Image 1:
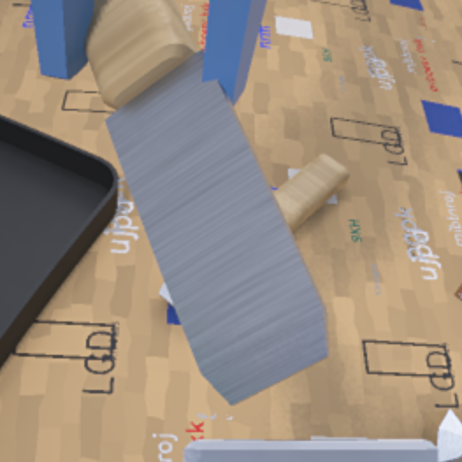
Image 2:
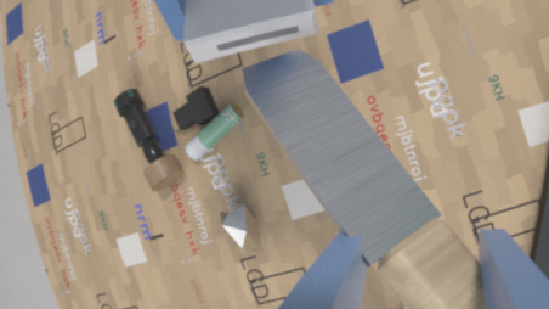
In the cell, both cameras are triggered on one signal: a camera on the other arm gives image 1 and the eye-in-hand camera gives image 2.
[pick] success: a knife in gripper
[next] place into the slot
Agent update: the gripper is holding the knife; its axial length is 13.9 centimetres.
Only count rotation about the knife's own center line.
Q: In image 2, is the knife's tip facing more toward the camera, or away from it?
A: away
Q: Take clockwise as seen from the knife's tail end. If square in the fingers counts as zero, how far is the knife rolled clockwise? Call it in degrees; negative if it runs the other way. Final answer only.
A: 28.6
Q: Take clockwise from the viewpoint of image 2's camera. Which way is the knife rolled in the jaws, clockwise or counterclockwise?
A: clockwise
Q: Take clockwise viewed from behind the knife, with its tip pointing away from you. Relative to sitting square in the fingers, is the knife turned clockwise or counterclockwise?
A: clockwise
